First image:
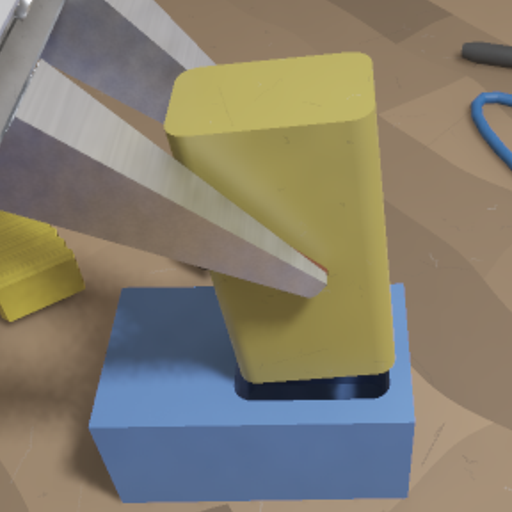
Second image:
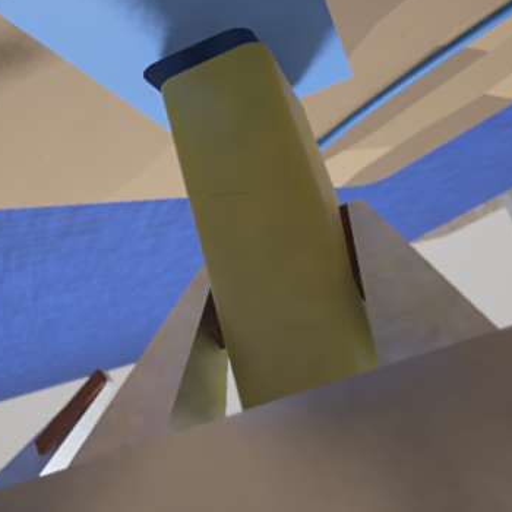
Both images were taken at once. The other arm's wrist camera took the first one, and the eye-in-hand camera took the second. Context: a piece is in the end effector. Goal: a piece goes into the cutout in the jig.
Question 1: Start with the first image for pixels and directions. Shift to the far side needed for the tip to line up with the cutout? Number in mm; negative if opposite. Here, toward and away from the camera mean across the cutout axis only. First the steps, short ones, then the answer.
The first image: tip at [318, 341], cutout at [312, 361]
The second image: tip at [238, 101], cutout at [222, 82]
Let g be the gap along the axis, d the offset away from the first image's camera, and s the offset to the right in the first image
s ≈ 1.8 mm
In the first image it looks 5.0 mm out along the axis: 0.66 g + 0.75 d = 5.0
In the second image it looks 5.3 mm out along the axis: 0.88 g - 0.13 d + 0.45 s = 5.3
Solving: g = 5.4 mm, d = 1.9 mm
Final answer: -1.9

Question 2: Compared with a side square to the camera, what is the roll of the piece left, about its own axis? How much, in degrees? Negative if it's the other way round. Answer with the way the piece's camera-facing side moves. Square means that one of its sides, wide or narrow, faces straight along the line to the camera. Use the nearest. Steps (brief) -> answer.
Across its tip, its midline runs from [243, 347] to [393, 336]
Square to the camera, that would run from [243, 355] to [392, 328]
So it's rolled about 8° left
Final answer: 8

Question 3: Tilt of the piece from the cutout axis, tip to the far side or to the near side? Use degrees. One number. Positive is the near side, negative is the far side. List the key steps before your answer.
Tip at [318, 341]
50 mm back along its center line: [287, 178]
If it were straight, that would be at [308, 179]
The difference has a component of 3.2 px to the far side
At about 2.87 px/mm, that's 3.2 / 2.87 = 1.1 mm
Its rear end leans asin(1.1 / 50) = 1° that way, so its tip points to the near side
Final answer: 1

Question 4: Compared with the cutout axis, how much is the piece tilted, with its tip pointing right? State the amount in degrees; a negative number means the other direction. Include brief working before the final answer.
Tip at [318, 341]
50 mm back along its center line: [287, 178]
If it were straight, that would be at [308, 179]
The difference has a component of 21.5 px left
At about 4.76 px/mm, that's 21.5 / 4.76 = 4.5 mm
Its rear end leans asin(4.5 / 50) = 5° that way, so its tip points right
Final answer: 5
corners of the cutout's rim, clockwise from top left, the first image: [239, 327], [386, 325], [391, 398], [232, 401]
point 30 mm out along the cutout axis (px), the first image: [306, 276]
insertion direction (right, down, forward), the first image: [0.00, 0.62, 0.79]
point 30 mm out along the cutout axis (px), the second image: [259, 197]
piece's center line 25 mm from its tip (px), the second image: [268, 194]
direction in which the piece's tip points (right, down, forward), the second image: [-0.28, -0.86, 0.43]
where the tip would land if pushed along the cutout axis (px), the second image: [232, 82]
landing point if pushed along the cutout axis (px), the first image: [318, 355]
